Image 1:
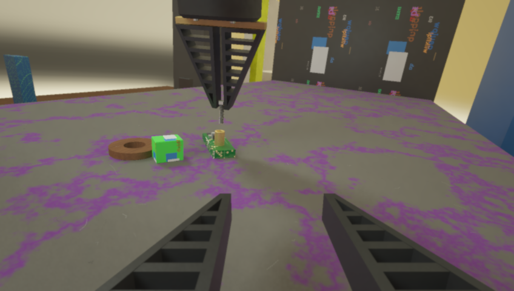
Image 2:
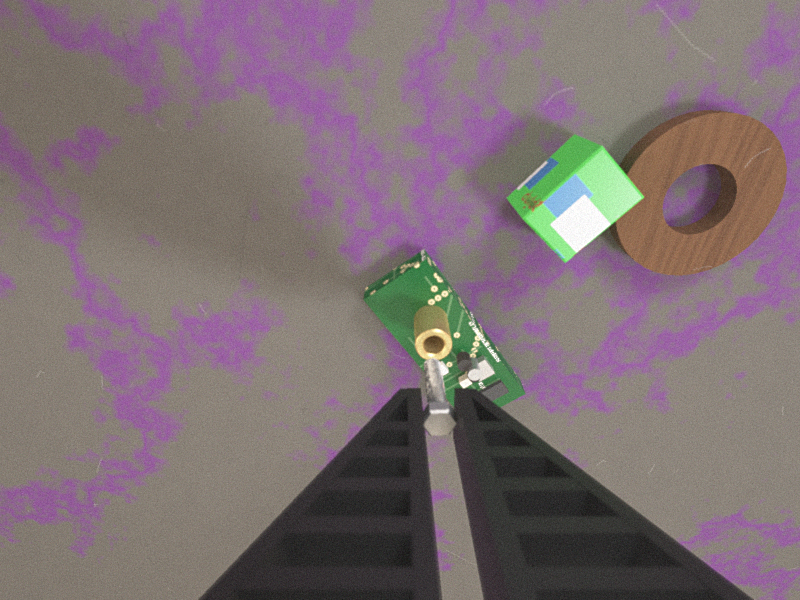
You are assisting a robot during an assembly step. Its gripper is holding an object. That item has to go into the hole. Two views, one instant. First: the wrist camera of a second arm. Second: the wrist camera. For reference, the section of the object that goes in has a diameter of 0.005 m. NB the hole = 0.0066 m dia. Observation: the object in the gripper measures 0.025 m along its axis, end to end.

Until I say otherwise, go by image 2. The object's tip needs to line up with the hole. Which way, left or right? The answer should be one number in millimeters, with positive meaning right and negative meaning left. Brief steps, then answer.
Tip at [432, 365], hole at [433, 346]
Gap along the axis ≈ 8.6 mm
Pushed straight in, it lands at [430, 348]
Its miss has a component of 3.7 px left
Scale that way ≈ 3.36 px/mm
Offset = 3.7 / 3.36 = 1.1 mm
Answer: 1.1
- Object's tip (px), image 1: [221, 123]
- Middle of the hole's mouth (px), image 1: [219, 130]
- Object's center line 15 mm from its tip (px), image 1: [221, 109]
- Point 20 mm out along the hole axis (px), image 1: [220, 112]
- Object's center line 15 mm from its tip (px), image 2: [436, 398]
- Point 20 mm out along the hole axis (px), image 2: [438, 387]
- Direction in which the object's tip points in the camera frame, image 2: [-0.01, -0.45, 0.89]
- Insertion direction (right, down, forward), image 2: [0.00, -0.45, 0.89]
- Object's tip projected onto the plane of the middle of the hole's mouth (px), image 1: [221, 130]
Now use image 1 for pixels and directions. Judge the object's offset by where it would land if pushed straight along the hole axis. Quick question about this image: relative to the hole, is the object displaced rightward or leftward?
It's displaced rightward.
